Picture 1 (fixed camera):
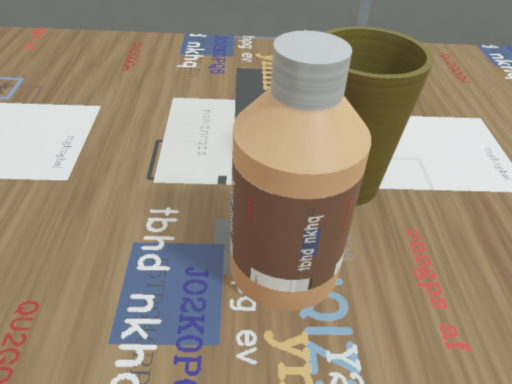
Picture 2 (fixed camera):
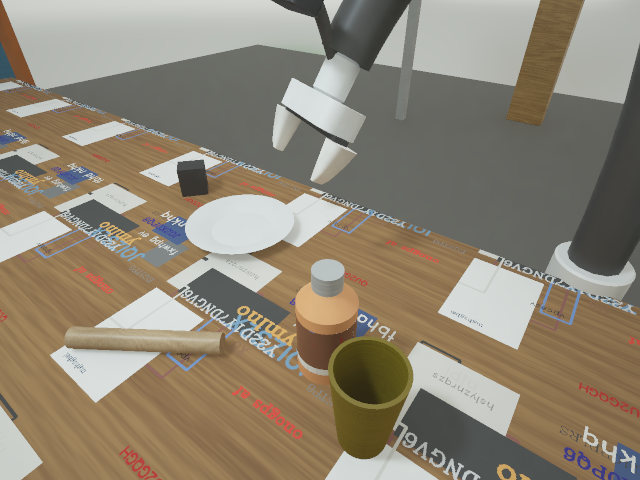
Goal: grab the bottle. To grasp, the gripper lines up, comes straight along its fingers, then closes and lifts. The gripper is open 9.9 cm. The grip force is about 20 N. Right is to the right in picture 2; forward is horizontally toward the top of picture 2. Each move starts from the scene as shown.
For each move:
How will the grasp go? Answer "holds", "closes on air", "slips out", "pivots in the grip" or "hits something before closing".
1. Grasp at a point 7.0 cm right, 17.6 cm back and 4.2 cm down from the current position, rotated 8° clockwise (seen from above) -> closes on air
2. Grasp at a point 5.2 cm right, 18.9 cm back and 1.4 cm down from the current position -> slips out
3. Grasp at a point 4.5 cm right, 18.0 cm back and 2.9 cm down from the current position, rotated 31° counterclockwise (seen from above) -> slips out
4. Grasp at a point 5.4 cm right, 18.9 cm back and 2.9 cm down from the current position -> slips out
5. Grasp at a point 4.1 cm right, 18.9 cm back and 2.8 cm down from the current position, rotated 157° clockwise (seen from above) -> holds
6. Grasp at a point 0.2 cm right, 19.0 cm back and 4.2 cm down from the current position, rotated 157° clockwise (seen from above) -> hits something before closing
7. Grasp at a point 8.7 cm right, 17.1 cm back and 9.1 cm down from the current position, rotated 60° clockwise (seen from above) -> hits something before closing
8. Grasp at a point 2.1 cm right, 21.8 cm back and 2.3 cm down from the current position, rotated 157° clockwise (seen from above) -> closes on air
